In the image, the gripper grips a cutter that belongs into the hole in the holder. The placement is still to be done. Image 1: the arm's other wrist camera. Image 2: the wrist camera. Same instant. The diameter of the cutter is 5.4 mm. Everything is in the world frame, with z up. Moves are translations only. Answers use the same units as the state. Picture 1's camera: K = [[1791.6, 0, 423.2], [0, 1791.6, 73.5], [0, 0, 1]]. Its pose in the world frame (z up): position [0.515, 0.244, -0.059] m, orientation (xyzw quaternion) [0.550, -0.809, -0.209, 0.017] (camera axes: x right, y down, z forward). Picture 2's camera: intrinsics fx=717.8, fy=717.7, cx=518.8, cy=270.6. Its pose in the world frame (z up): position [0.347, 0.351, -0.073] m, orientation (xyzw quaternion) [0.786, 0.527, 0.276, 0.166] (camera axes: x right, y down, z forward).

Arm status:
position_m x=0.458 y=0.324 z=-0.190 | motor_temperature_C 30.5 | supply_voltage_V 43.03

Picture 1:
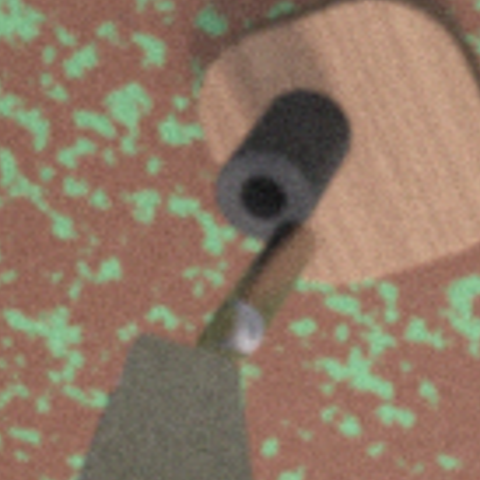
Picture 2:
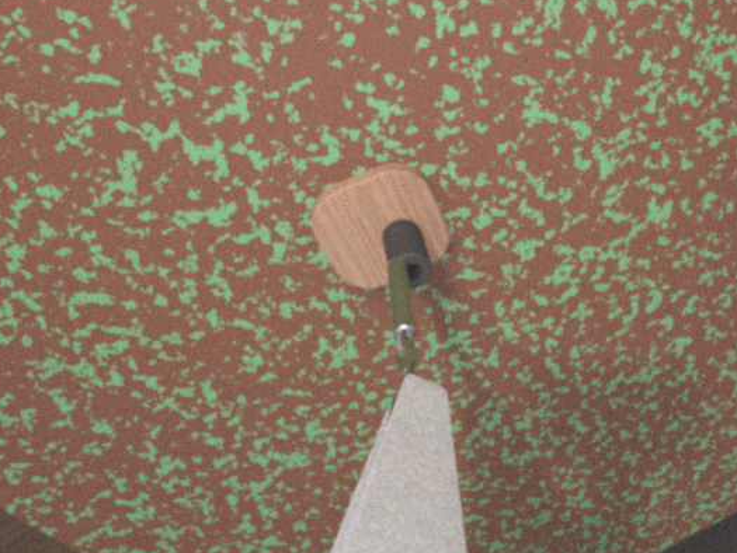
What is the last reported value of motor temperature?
30.5 C
